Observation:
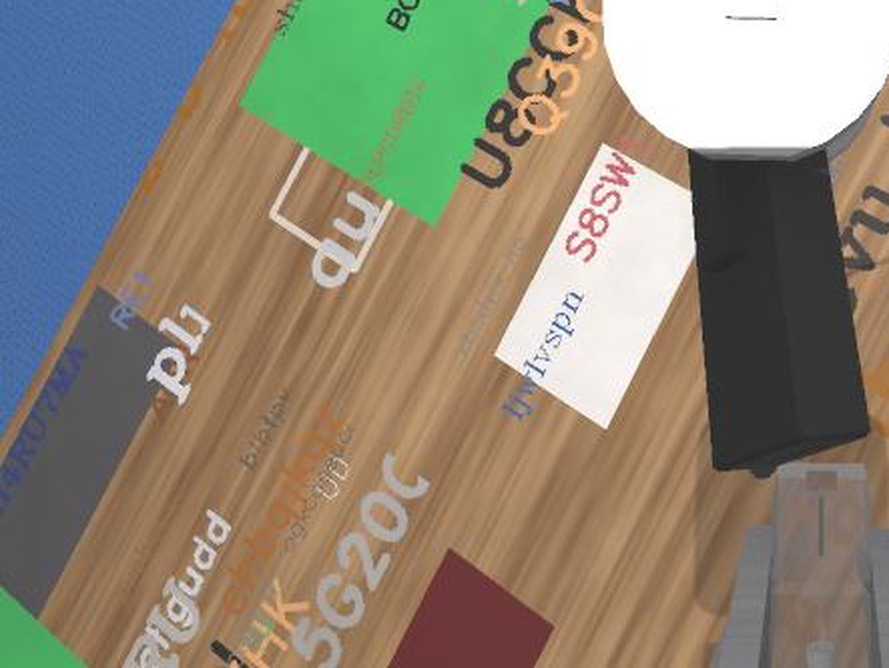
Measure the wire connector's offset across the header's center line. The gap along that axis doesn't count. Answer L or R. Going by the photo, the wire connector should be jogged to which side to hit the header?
R
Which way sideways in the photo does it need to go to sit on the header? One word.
right
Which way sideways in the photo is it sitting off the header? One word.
left
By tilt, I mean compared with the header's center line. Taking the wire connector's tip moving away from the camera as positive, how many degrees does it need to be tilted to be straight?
18.6°
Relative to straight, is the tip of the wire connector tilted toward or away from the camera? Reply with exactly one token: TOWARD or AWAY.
TOWARD
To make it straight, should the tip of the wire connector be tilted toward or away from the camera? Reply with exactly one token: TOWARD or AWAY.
AWAY
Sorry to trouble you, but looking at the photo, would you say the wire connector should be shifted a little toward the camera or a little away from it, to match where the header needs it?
away
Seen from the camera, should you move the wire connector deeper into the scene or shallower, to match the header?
Deeper
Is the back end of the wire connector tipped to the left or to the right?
left
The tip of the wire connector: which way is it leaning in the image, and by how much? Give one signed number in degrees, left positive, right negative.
-8.6°
